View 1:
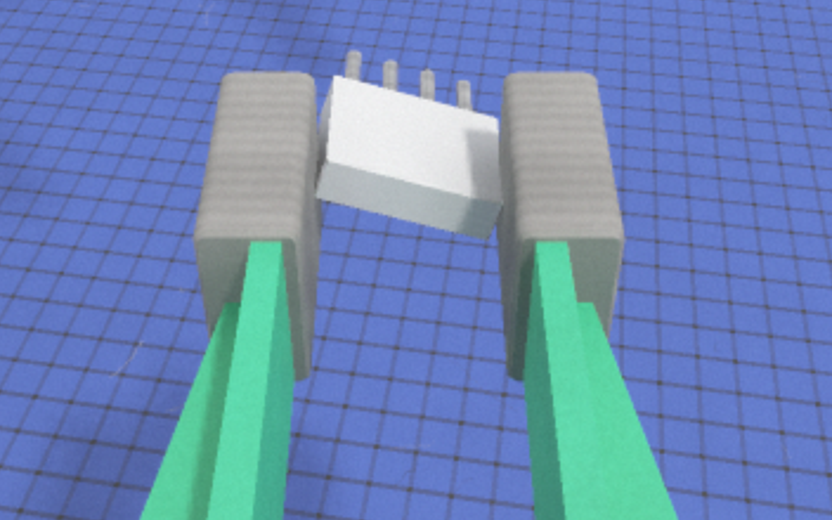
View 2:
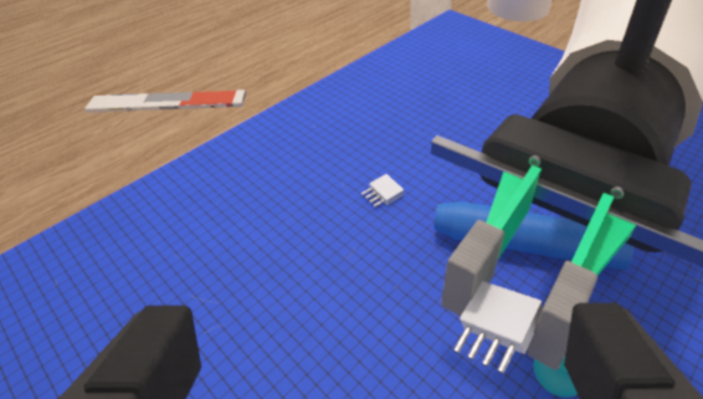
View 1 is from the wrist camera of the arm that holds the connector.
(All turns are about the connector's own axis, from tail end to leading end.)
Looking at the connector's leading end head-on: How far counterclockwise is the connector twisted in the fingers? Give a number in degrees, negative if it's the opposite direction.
+18
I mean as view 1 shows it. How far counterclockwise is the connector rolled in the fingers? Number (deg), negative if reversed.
-18
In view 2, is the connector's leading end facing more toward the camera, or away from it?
Toward
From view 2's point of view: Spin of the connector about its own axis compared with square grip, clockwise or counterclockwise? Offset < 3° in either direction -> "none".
Counterclockwise
